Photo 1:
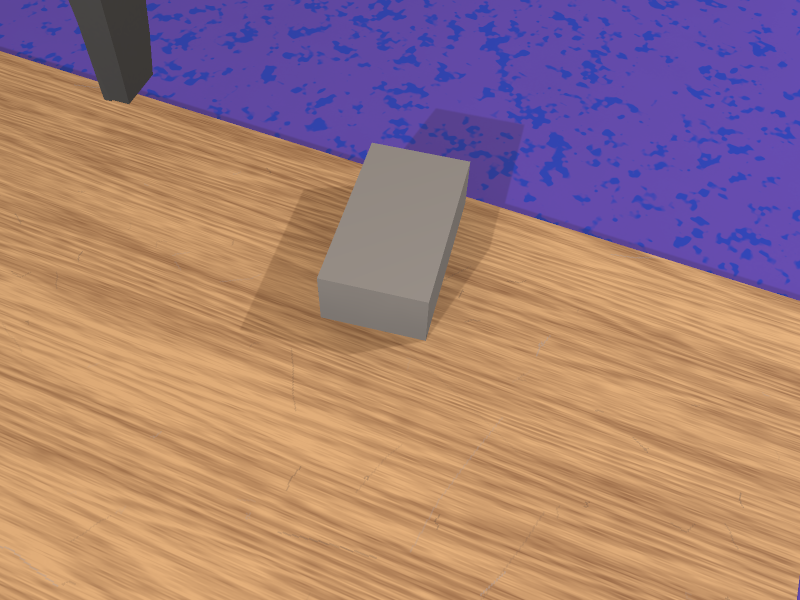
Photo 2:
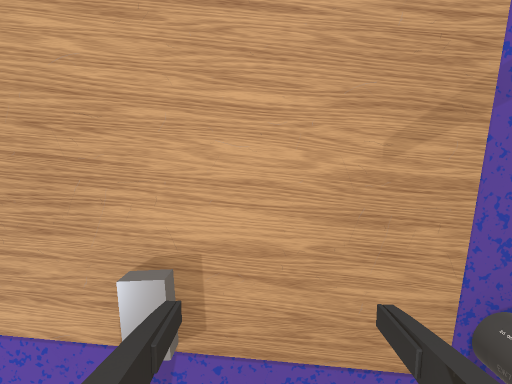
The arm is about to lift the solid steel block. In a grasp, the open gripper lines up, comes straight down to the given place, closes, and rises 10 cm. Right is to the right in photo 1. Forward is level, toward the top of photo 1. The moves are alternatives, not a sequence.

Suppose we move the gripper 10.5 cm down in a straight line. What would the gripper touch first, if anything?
The table

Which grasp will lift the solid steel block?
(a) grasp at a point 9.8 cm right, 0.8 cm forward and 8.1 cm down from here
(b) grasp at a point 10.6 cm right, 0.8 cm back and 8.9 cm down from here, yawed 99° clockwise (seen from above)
(a)

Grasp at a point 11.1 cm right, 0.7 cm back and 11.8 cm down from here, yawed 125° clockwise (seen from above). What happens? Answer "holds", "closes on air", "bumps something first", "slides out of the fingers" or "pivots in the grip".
bumps something first

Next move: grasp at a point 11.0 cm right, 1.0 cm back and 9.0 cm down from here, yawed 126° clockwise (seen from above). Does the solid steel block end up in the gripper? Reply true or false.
false

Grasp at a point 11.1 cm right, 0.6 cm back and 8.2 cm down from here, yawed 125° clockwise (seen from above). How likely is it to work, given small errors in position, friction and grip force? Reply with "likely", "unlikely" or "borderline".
unlikely

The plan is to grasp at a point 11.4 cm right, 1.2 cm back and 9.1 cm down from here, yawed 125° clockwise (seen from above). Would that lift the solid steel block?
No
